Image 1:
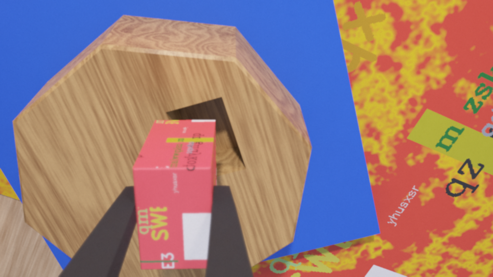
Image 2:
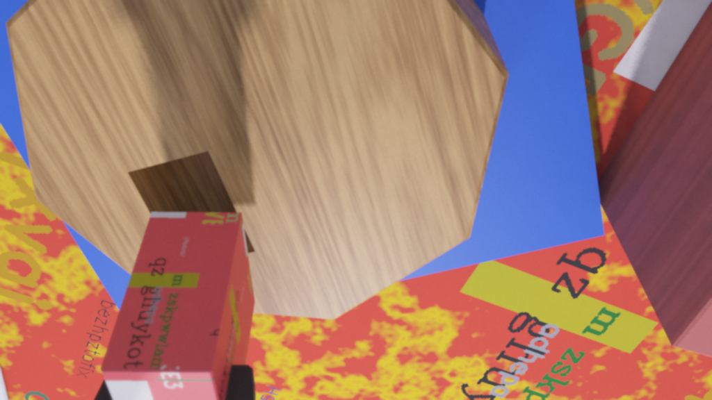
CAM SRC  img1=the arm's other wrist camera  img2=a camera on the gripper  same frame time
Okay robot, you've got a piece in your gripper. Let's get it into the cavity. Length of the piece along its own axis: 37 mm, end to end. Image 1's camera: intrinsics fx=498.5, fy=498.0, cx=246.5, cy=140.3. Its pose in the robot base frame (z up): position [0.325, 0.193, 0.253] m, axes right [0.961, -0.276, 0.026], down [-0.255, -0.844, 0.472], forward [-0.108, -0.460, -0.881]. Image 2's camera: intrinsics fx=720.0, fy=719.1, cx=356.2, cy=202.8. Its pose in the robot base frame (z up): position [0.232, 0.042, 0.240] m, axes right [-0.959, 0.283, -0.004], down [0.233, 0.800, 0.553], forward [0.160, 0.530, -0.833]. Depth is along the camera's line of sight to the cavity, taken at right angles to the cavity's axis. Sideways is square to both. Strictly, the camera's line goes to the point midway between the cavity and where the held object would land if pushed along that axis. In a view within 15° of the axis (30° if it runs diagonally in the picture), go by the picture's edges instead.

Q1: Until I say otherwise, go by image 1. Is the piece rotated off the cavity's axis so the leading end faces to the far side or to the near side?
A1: Far side
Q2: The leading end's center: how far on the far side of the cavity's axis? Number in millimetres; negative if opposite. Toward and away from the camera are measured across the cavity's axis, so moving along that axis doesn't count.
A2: 0
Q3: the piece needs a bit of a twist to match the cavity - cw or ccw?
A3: ccw
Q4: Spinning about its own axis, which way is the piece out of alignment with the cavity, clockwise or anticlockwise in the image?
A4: It's out clockwise.
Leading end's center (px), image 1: (187, 161)
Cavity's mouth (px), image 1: (207, 141)
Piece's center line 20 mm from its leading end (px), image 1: (181, 189)
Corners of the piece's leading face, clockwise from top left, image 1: (155, 119), (215, 119), (216, 201), (160, 201)
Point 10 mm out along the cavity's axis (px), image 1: (205, 156)
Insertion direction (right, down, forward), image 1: [-0.03, -0.47, 0.88]
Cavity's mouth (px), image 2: (193, 213)
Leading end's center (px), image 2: (206, 258)
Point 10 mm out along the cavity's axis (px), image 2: (184, 239)
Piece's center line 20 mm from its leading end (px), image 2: (189, 335)
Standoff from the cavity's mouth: 15 mm
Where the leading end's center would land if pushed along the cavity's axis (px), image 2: (218, 217)
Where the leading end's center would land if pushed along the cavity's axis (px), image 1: (190, 138)
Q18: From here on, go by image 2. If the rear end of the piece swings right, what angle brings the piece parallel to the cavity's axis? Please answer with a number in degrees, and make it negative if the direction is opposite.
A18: -3
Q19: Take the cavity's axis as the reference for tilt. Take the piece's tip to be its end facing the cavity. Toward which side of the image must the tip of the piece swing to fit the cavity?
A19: Right
